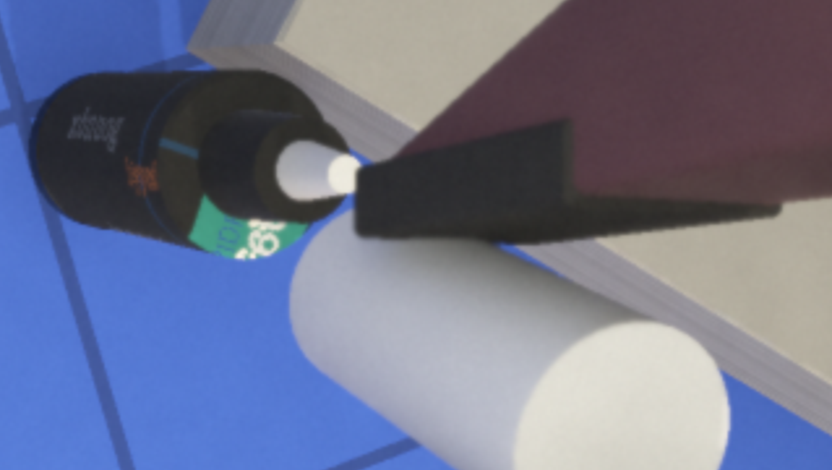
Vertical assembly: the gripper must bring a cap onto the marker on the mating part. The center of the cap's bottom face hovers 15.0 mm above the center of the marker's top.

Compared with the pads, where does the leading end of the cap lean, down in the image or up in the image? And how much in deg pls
Up, 16 deg

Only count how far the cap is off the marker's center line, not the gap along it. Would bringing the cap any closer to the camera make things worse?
Yes

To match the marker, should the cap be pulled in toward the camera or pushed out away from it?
Pushed out

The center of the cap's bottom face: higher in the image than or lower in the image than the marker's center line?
Lower

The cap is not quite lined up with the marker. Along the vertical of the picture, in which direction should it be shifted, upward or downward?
Upward
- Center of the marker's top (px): [345, 174]
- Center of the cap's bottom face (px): [375, 294]
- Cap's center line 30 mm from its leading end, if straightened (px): [584, 344]
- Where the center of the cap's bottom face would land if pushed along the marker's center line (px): [299, 276]
